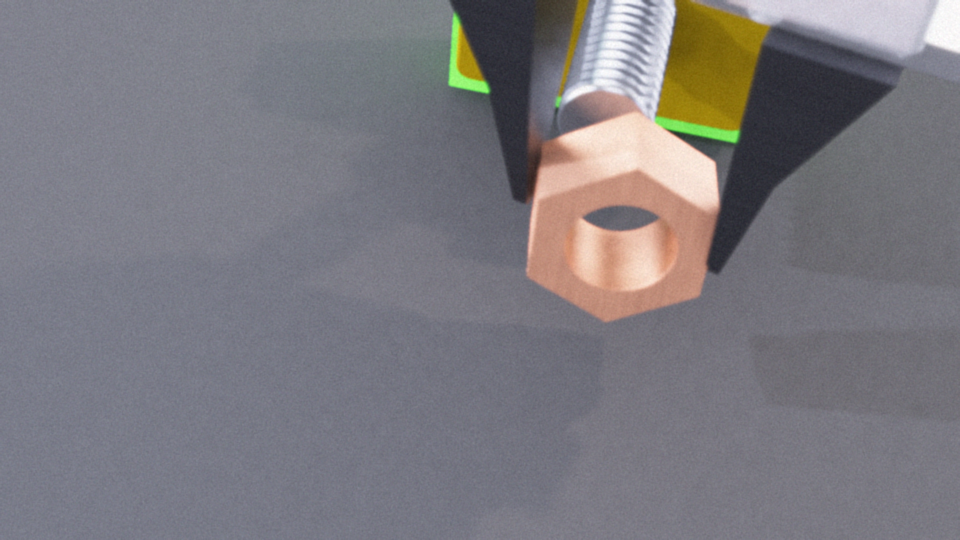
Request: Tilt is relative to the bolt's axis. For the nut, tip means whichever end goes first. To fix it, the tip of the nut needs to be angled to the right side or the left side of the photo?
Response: It needs to be angled to the right side.
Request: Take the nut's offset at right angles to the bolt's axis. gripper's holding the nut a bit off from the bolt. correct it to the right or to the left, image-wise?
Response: to the left
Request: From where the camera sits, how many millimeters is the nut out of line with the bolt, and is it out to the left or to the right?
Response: 6.1 mm, to the right
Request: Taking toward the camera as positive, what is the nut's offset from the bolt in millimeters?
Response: 0.8 mm
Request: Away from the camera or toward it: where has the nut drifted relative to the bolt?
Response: Toward it
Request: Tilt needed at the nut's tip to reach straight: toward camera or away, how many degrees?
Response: Toward, 6°
